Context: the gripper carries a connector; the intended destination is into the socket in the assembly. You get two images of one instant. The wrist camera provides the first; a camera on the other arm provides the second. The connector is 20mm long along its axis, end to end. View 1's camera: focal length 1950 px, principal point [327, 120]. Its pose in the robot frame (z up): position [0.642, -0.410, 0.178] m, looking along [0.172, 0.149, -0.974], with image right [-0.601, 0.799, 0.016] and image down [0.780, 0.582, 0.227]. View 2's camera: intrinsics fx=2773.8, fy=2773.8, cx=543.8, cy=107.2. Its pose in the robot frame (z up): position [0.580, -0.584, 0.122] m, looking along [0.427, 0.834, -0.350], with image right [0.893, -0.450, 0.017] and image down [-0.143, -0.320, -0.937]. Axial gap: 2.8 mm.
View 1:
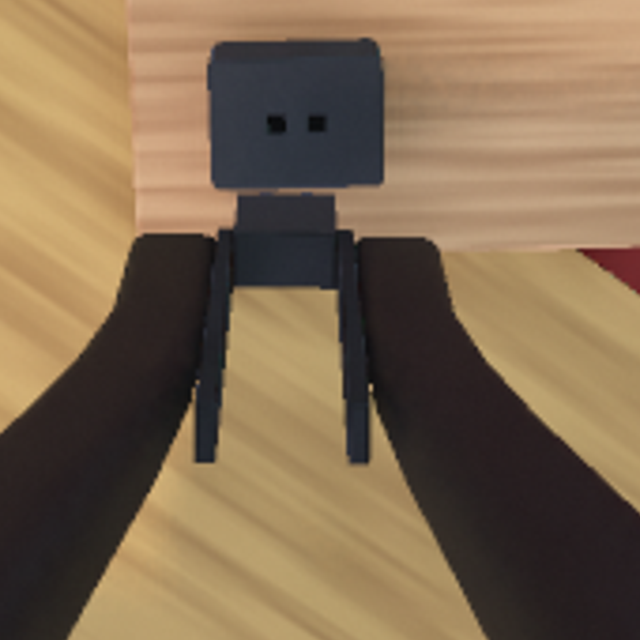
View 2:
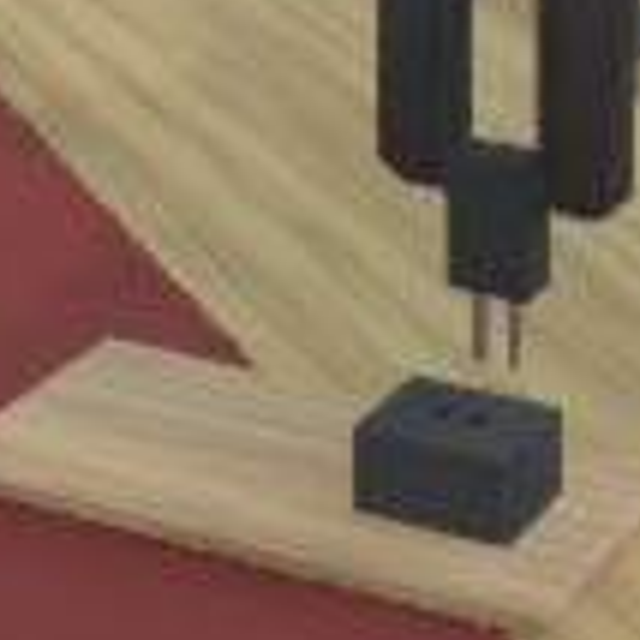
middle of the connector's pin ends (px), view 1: [286, 198]
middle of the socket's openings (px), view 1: [296, 124]
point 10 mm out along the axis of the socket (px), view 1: [296, 152]
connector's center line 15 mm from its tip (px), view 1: [285, 242]
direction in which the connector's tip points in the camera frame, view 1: [-0.02, -0.20, 0.98]
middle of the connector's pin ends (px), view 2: [498, 362]
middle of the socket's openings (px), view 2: [458, 415]
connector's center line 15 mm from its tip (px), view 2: [498, 208]
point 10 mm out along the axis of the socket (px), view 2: [459, 311]
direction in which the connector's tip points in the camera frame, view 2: [-0.01, 0.93, 0.37]
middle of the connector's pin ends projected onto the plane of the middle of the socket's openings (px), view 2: [498, 391]
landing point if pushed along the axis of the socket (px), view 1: [286, 189]

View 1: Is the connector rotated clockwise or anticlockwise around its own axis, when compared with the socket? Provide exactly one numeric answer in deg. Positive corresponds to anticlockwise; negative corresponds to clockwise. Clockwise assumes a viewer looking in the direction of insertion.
-3

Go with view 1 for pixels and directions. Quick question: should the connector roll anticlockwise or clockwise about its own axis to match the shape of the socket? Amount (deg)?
3° anticlockwise

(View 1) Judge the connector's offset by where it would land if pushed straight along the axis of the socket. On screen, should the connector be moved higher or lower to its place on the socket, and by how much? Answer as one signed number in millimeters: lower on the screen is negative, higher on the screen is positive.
+5.9 mm

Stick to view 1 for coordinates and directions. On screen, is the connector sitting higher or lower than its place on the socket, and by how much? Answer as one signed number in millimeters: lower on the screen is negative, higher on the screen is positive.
-5.9 mm
